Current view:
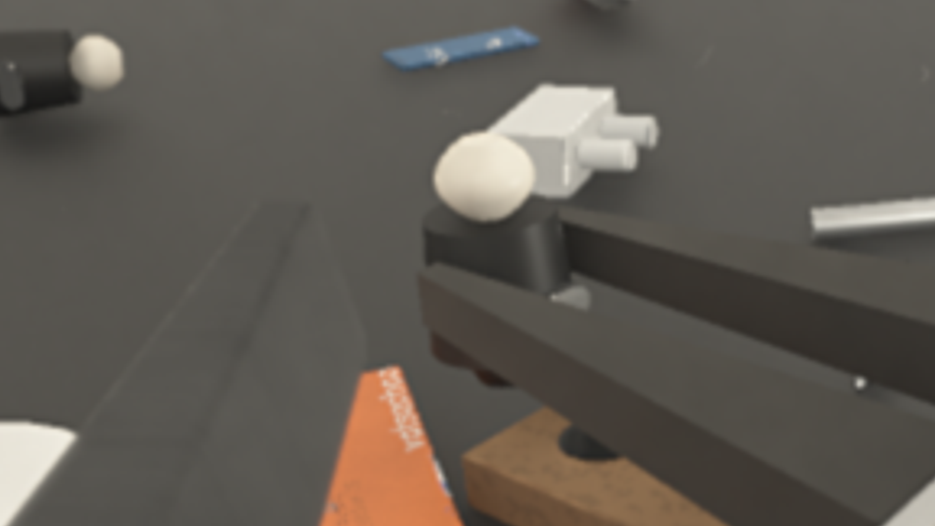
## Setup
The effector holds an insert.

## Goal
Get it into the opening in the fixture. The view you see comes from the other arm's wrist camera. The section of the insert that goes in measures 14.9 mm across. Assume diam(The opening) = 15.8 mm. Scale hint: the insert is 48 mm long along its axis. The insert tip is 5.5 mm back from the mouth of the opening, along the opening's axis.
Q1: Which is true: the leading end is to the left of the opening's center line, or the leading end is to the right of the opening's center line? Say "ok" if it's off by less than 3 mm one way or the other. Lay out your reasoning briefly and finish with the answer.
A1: Leading end at (511, 374), opening at (604, 437)
Gap along the axis ≈ 5.5 mm
Pushed straight in, it lands at (514, 399)
Its miss has a component of 85.4 px left
Scale that way ≈ 5.33 px/mm
Offset = 85.4 / 5.33 = 16.0 mm
Answer: left

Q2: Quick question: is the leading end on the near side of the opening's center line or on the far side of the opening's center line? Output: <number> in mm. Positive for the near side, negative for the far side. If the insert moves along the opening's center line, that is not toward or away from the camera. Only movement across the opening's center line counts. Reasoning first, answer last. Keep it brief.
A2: Leading end at (511, 374), opening at (604, 437)
Gap along the axis ≈ 5.5 mm
Pushed straight in, it lands at (514, 399)
Its miss has a component of 49.4 px to the far side
Scale that way ≈ 2.62 px/mm
Offset = 49.4 / 2.62 = 18.9 mm
Answer: -18.9

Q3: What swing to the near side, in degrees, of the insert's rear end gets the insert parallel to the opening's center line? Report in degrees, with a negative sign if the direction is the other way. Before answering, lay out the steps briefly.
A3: If it were straight, the insert would be seen about 62° from end-on
It's seen about 65° from end-on
Its rear end leans 65 - 62 = 3° to the far side, so its leading end points to the near side
Answer: 3

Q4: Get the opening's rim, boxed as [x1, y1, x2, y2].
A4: [562, 415, 647, 459]

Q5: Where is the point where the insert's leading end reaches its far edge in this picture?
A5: (511, 361)

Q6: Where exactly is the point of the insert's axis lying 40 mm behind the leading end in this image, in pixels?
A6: (485, 180)
